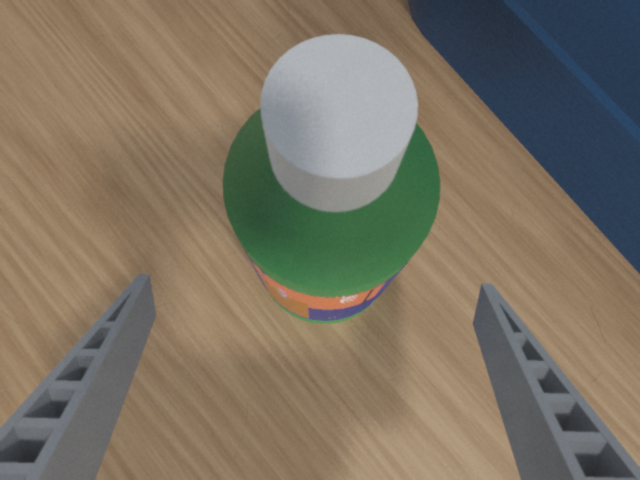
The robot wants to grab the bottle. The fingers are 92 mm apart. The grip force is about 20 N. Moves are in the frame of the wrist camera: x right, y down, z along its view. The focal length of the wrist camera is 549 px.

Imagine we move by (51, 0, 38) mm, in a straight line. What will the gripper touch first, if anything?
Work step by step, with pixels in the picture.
Path of the gripper's tip: (315, 299) to (460, 287)
Height above the table: 69 mm to 32 mm
After 34 mm, a finger hits the bottle at (256, 270).
Answer: The bottle
